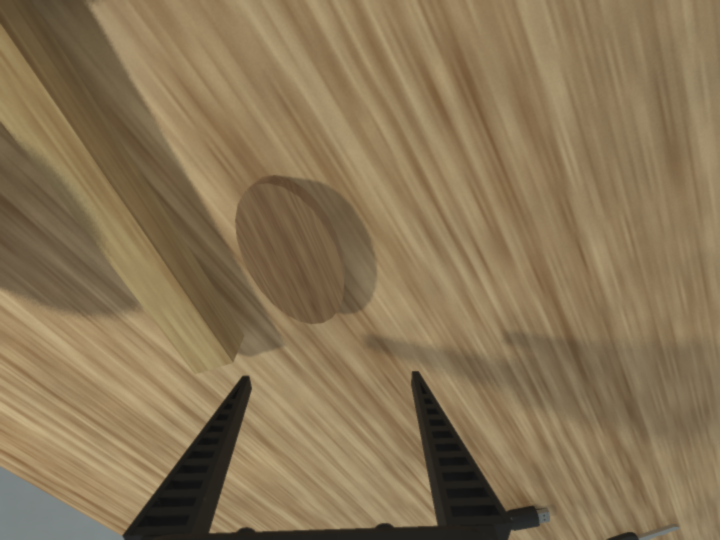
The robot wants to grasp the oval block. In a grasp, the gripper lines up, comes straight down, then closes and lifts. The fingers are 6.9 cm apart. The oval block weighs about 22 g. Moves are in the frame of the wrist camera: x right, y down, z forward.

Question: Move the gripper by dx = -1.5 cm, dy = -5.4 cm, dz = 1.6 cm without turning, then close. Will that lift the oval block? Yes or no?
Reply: Yes

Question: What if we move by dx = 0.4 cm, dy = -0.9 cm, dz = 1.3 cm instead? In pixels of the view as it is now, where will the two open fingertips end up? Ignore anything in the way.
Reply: (267, 354) and (415, 350)

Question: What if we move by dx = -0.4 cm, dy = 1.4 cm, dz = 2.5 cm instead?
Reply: (258, 395) and (396, 391)
